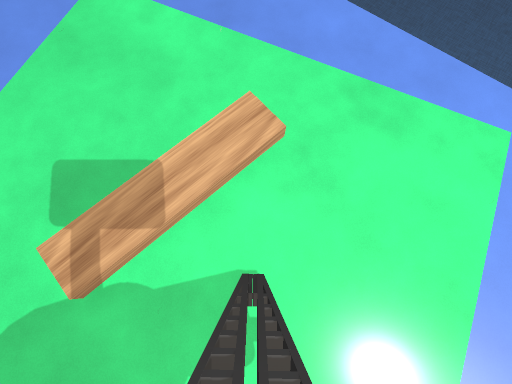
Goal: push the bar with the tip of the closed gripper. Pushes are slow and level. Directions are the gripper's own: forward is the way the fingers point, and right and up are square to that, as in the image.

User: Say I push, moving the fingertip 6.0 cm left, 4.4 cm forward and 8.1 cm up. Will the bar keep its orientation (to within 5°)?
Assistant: No.
